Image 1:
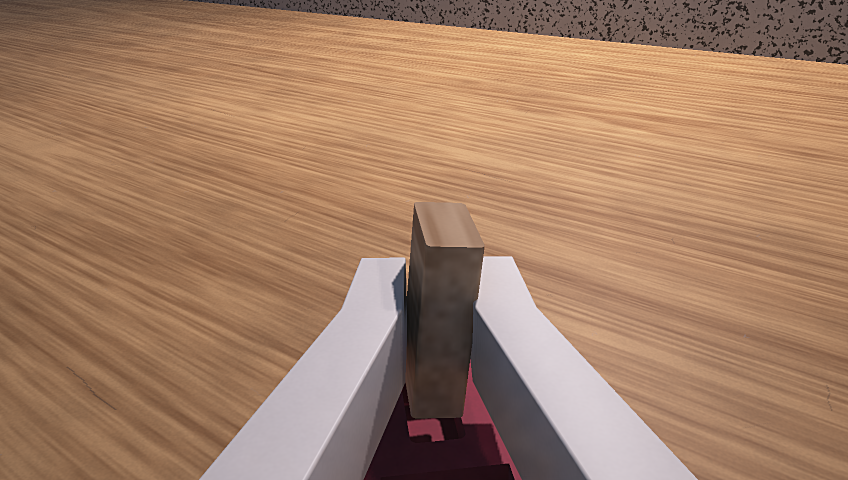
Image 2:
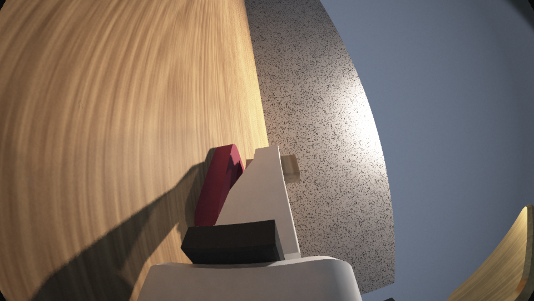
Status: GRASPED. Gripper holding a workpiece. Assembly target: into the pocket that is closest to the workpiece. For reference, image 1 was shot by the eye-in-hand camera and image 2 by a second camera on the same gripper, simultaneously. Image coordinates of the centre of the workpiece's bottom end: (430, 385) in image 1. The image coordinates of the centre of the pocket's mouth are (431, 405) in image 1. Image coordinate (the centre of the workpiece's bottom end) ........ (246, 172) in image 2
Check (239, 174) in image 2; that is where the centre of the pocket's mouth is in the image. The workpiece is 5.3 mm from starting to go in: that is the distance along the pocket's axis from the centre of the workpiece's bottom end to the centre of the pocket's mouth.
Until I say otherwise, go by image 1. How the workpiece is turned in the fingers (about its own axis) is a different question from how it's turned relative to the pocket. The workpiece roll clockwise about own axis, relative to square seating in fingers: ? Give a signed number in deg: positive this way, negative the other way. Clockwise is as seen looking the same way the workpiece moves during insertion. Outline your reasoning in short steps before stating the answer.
Across its leading end, its midline runs from (406, 385) to (455, 385)
Square in the fingers, that would run from (405, 383) to (455, 386)
So it's rolled about 7° counterclockwise
Answer: -7
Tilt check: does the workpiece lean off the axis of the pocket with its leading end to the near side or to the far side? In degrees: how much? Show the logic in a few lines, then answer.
If it were straight, the workpiece would be seen about 52° from end-on
It's seen about 54° from end-on
Its back end leans 54 - 52 = 2° to the far side, so its leading end points to the near side
Answer: 2° to the near side
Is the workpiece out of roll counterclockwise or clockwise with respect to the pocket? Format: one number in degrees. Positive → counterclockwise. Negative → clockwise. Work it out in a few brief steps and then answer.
Across its leading end, its midline runs from (406, 385) to (455, 385)
Matched to the pocket, that would run from (406, 385) to (455, 384)
So it's rolled about 1° clockwise
Answer: -1
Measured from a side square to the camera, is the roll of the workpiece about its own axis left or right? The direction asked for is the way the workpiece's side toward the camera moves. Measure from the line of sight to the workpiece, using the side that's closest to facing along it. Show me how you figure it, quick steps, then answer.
Across its leading end, its midline runs from (406, 385) to (455, 385)
Square to the camera, that would run from (406, 382) to (455, 388)
So it's rolled about 11° right
Answer: Right
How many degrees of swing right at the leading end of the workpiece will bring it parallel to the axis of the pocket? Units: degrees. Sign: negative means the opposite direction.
+5
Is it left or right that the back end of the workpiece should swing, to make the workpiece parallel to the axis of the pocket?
Left
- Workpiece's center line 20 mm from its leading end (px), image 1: (439, 303)
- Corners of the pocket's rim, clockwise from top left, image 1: (399, 376), (448, 372), (466, 437), (410, 443)
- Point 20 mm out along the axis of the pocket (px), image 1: (430, 327)
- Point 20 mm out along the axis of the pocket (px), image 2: (266, 169)
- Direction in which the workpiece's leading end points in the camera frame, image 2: [-0.99, 0.10, 0.02]
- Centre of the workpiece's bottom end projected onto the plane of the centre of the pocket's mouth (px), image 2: (239, 174)
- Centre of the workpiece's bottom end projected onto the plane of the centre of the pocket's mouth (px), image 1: (431, 405)
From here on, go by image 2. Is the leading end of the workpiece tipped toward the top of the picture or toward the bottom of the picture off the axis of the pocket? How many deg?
4° up
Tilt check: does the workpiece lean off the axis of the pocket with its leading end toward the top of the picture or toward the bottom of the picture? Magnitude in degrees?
4° up
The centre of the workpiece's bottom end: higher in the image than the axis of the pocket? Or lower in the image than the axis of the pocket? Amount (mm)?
0.1 mm higher
